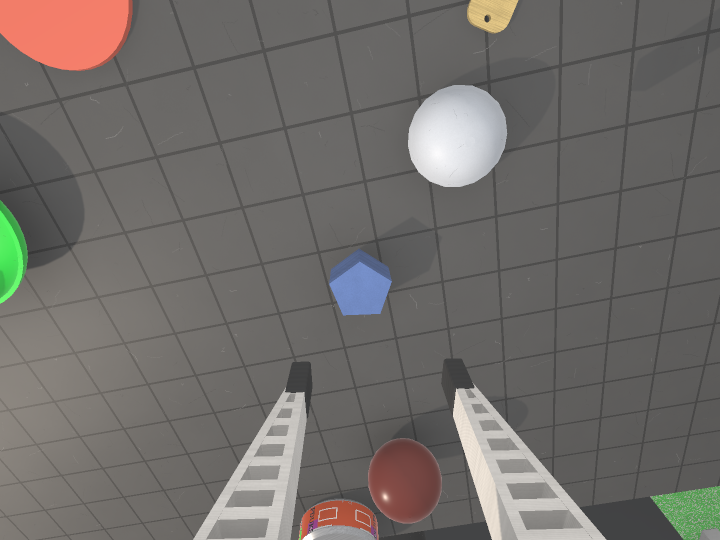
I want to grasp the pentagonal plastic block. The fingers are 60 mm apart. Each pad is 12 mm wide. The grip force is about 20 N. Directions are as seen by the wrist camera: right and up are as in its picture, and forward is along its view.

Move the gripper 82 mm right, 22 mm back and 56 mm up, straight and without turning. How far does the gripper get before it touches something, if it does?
All the way

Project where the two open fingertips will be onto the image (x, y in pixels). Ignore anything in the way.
[512, 250] and [661, 248]
